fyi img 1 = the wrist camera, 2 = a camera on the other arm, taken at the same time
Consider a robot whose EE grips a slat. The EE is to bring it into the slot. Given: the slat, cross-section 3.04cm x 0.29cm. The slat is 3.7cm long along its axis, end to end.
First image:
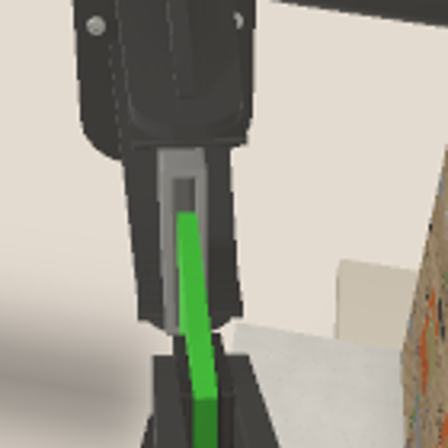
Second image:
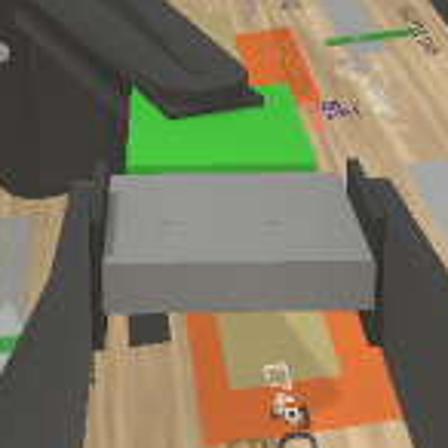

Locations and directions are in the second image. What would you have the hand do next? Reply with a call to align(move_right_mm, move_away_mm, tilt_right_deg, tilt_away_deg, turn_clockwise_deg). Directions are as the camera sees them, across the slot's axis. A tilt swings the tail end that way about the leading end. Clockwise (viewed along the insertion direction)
align(0.0, 0.1, 0, 0, 0)
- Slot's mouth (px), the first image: (185, 256)
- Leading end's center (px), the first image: (187, 289)
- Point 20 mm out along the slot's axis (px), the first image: (192, 343)
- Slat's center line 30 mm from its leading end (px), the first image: (201, 440)
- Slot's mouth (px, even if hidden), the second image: (224, 194)
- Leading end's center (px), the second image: (221, 172)
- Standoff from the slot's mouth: 8.1 mm
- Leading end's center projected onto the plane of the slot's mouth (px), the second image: (225, 194)
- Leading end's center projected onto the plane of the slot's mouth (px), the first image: (184, 256)
